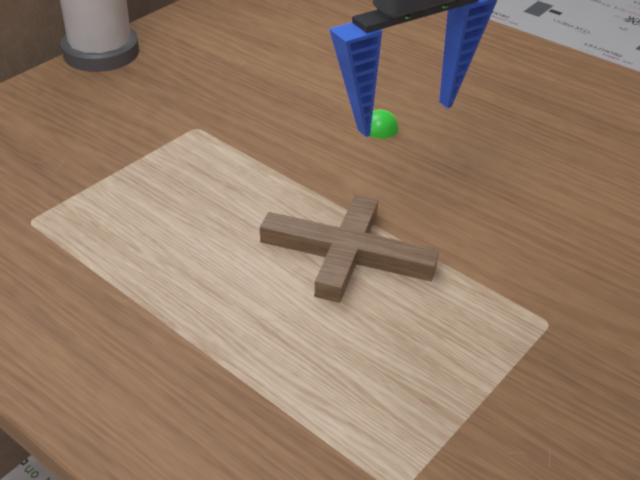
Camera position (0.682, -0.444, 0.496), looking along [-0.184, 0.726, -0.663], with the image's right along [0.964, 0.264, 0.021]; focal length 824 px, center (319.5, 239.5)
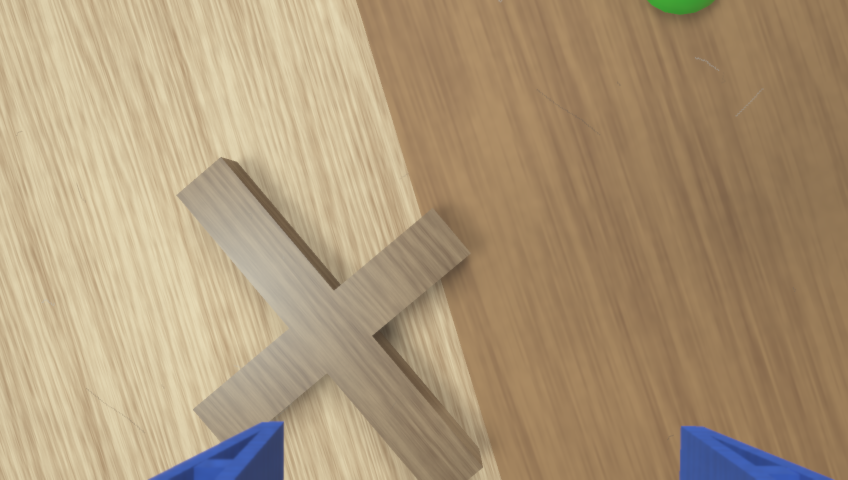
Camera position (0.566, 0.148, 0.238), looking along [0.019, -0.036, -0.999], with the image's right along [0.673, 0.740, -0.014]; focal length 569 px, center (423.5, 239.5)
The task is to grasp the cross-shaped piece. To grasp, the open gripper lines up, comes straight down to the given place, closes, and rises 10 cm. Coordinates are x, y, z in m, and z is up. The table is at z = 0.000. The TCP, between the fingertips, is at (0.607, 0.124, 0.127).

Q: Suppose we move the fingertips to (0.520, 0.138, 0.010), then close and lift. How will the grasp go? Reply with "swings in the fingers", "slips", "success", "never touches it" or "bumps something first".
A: bumps something first
